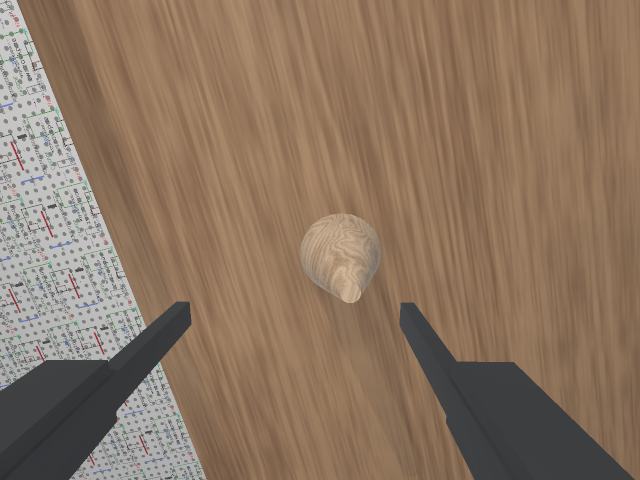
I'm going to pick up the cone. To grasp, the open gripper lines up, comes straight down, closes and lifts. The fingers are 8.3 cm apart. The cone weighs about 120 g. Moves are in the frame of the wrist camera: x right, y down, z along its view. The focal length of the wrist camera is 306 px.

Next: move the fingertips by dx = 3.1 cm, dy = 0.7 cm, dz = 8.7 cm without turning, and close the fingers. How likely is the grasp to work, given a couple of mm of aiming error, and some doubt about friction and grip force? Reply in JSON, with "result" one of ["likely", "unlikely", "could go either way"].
{"result": "likely"}
